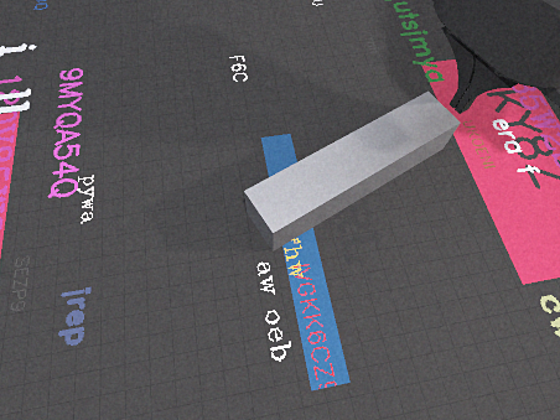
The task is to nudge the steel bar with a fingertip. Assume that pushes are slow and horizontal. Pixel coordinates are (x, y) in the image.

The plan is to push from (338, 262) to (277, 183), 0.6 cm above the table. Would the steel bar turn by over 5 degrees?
Yes
